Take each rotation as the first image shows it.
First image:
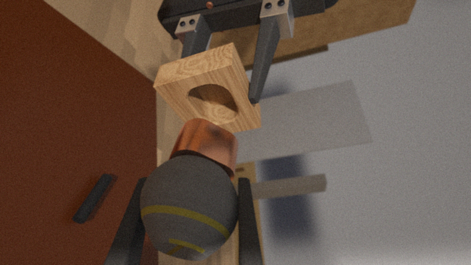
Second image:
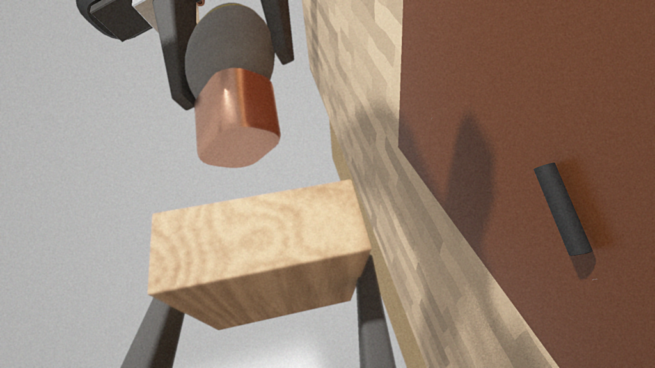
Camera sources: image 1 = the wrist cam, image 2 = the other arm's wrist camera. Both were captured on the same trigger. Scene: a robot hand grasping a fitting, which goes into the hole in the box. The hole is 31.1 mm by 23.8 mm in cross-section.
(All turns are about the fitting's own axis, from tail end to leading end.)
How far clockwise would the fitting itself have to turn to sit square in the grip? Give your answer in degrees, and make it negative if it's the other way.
-32

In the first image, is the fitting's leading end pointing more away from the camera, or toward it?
away
